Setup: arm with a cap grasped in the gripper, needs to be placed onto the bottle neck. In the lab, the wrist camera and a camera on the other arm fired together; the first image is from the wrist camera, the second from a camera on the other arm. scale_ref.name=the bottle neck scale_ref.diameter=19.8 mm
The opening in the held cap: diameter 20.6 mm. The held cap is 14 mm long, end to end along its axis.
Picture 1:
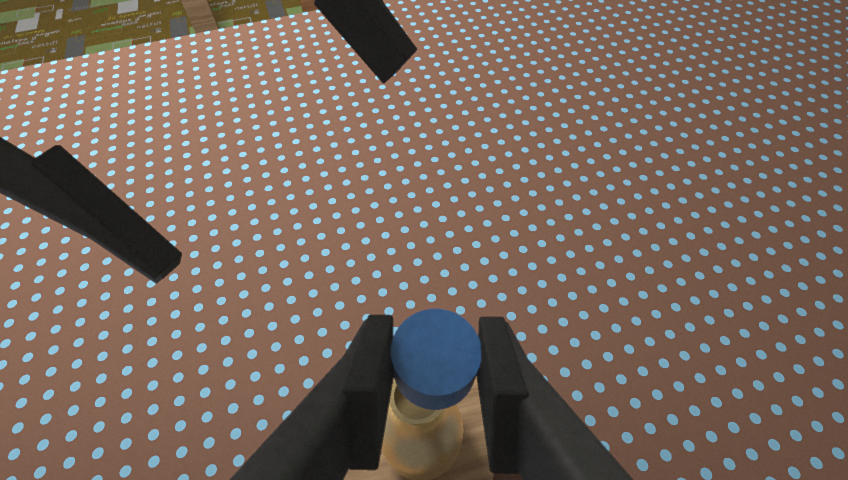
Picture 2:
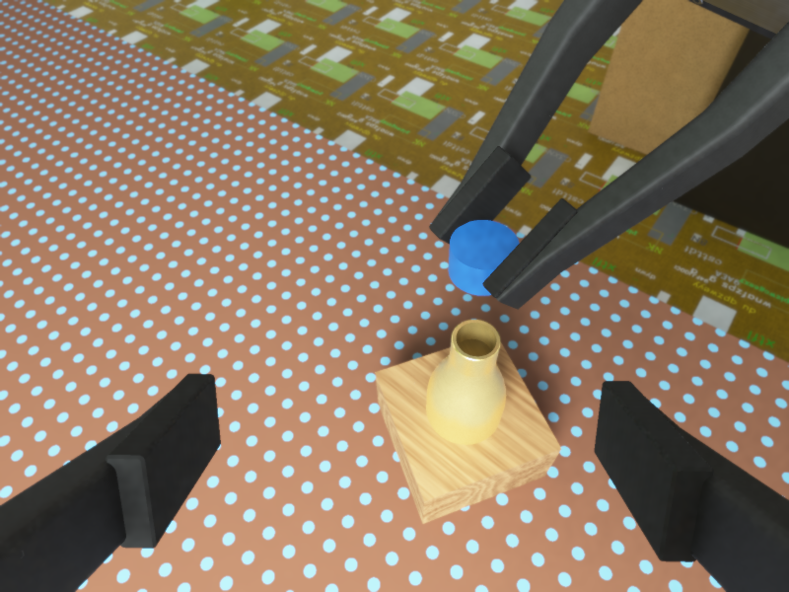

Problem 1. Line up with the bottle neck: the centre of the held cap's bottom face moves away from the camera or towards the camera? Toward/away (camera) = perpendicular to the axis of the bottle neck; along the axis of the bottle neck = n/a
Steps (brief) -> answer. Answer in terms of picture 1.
Picture 1: leading end at [434, 367], bottle neck at [417, 395]
Picture 2: leading end at [481, 270], bottle neck at [476, 339]
Let g be the gap along the axis, d the offset away from picture 1's camera, and s the offset to the right in picture 1
s ≈ 5.8 mm
In picture 1 it looks 6.8 mm out along the axis: 0.28 g + 0.96 d - 0.06 s = 6.8
In picture 2 it looks 24.3 mm out along the axis: 0.54 g - 0.64 d + 0.54 s = 24.3
Solving: g = 35.7 mm, d = -3.0 mm
Answer: away

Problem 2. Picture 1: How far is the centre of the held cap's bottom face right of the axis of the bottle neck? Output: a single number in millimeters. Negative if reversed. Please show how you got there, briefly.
Leading end at [434, 367], bottle neck at [417, 395]
Gap along the axis ≈ 35.6 mm
Pushed straight on, it lands at [434, 402]
Its miss has a component of 16.7 px right
Scale that way ≈ 2.89 px/mm
Offset = 16.7 / 2.89 = 5.8 mm
Answer: 5.8
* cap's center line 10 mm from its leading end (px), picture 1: [435, 354]
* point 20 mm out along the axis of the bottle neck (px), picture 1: [415, 376]
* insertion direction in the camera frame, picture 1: [0.01, 0.56, 0.83]
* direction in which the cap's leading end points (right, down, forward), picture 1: [-0.02, 0.56, 0.83]
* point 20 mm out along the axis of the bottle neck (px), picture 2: [481, 310]
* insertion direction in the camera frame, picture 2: [0.03, 0.60, 0.80]
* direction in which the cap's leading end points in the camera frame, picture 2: [0.04, 0.62, 0.78]
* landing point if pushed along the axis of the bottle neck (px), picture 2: [471, 326]

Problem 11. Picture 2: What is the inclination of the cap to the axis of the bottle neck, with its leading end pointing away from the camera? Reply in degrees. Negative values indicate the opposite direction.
-1

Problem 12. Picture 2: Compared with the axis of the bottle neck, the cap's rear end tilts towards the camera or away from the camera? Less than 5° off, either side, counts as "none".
none
